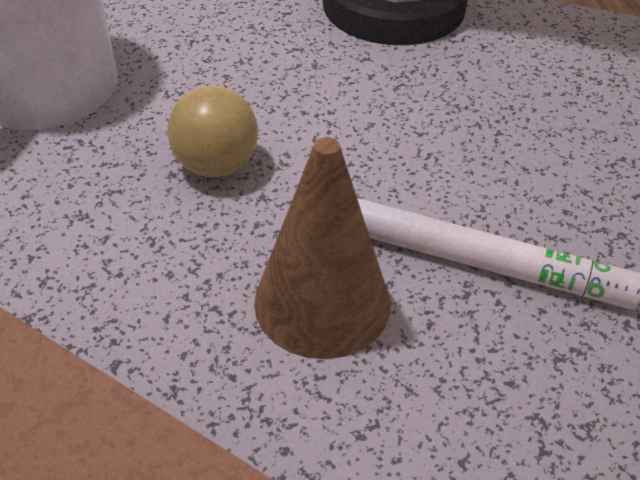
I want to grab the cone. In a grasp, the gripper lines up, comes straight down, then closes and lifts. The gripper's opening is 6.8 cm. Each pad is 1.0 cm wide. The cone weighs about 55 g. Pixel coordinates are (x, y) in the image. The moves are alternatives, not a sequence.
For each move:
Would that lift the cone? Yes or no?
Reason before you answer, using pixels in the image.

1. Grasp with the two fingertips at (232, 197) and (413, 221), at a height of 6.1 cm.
Way in: clear.
The fingers overlap it by 2.7 cm from their tips.
Width at the pads: 2.3 cm
Once gripped, the pads press on it about 15° from head-on.
Weight: about 55 g
Center of mass: (323, 262), 0.4 cm horizontally from the middle of where it's gripped
The pads can hold that.
Answer: Yes

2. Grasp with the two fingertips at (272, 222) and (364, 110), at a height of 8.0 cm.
Way in: clear.
The fingers overlap it by 0.8 cm from their tips.
Width at the pads: 1.3 cm
Once gripped, the pads press on it about 15° from head-on.
Weight: about 55 g
Center of mass: (323, 262), 0.1 cm horizontally from the middle of where it's gripped
The pads can hold that.
Answer: Yes

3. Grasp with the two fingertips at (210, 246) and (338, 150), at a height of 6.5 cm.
Way in: clear.
The fingers overlap it by 1.5 cm from their tips.
They only catch its edge, so the first finger pushes it aside.
Answer: No

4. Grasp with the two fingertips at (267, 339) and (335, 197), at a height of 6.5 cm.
Way in: a finger hits the cone at (338, 151).
Answer: No

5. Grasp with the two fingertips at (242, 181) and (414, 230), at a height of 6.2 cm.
Way in: clear.
The fingers overlap it by 2.6 cm from their tips.
Width at the pads: 2.3 cm
Once gripped, the pads press on it about 15° from head-on.
Weight: about 55 g
Center of mass: (323, 262), 0.3 cm horizontally from the middle of where it's gripped
The pads can hold that.
Answer: Yes
